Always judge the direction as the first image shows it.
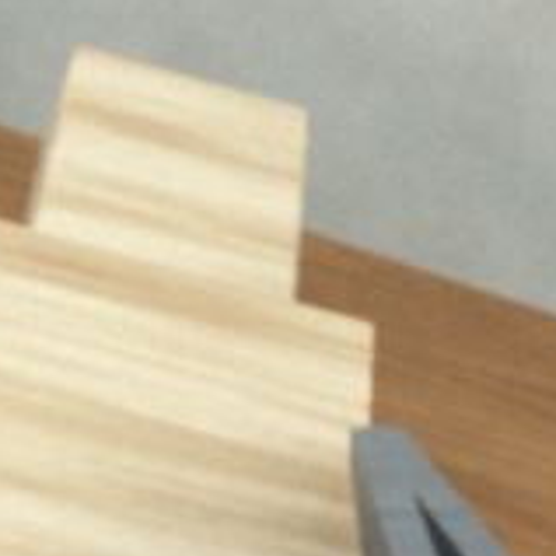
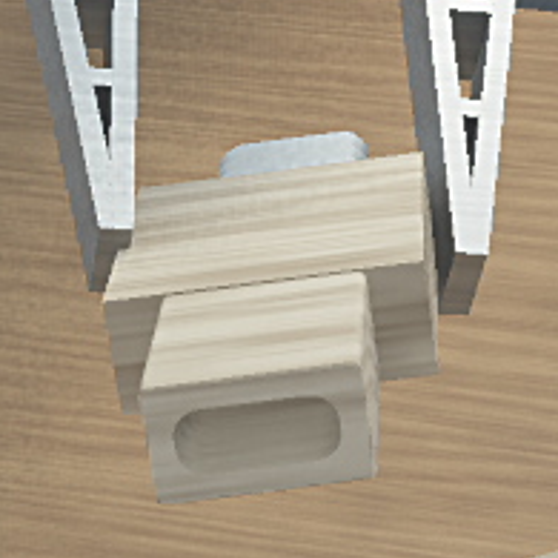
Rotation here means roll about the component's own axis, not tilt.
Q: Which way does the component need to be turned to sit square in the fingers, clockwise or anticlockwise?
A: anticlockwise

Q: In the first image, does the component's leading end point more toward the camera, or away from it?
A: away
